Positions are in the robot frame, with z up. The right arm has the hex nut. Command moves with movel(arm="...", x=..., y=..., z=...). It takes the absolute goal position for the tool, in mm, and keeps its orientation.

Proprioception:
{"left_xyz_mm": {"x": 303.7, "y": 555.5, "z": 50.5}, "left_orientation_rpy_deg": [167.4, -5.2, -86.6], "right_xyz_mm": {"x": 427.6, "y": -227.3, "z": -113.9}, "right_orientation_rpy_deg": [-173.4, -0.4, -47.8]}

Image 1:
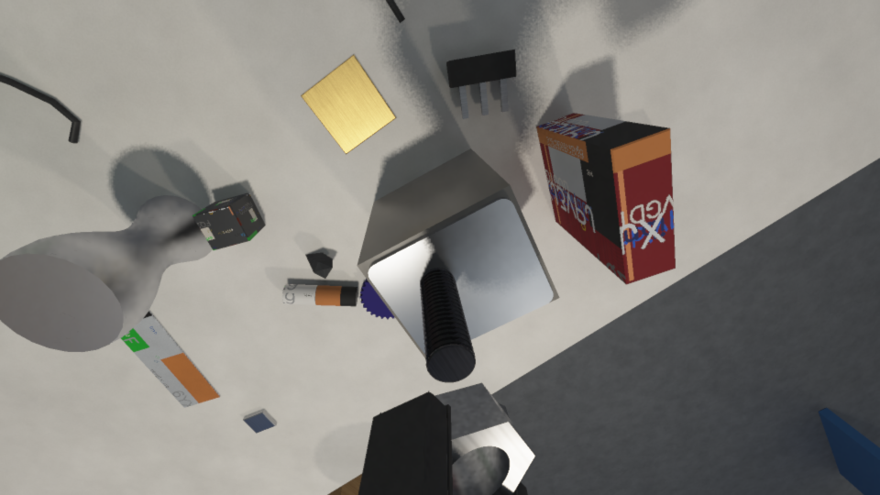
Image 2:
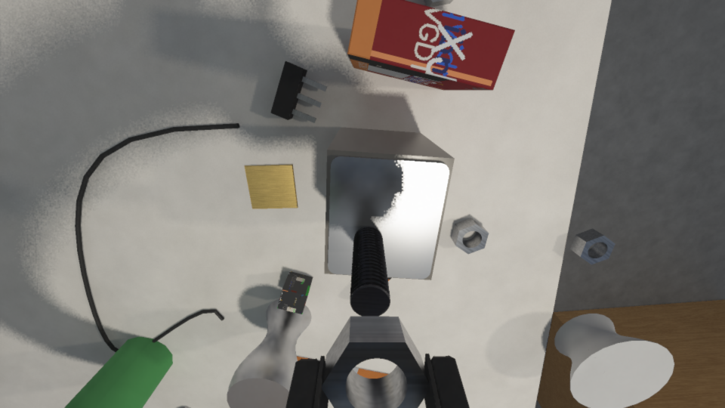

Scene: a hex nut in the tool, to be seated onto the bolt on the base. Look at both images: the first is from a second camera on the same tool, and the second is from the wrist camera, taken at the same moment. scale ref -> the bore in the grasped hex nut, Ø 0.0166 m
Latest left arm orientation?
[167.4, -5.2, -86.6]

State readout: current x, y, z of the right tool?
{"x": 427.6, "y": -227.3, "z": -113.9}
